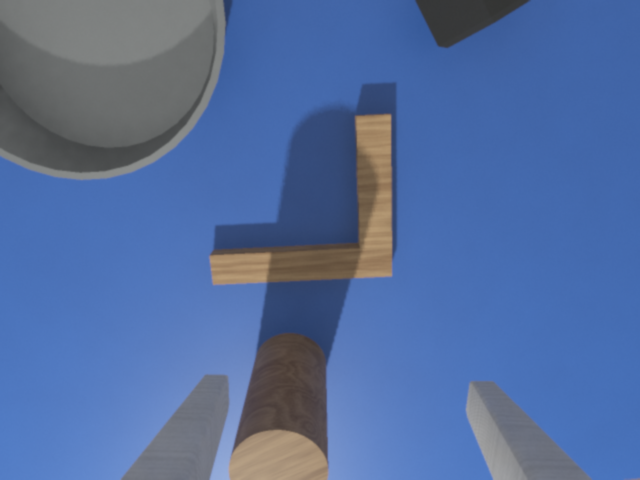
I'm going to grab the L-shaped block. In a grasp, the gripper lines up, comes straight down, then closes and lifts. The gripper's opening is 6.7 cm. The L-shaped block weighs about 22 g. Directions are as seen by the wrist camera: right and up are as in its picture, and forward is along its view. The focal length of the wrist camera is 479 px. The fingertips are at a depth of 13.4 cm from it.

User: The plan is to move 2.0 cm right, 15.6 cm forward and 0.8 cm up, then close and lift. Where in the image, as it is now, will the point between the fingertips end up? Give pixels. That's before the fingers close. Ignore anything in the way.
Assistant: [365, 298]

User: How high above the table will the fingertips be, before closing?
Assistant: 0.7 cm

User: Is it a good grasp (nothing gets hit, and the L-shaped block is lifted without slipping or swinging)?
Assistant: No.

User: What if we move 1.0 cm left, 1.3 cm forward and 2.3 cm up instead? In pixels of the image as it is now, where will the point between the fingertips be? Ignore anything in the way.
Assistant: [314, 305]

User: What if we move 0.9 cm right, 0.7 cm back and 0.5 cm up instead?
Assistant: [382, 383]

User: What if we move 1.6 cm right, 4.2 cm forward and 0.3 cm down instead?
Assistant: [385, 364]

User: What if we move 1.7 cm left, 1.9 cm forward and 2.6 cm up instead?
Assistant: [292, 294]

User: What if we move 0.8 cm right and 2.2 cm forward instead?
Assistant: [370, 370]
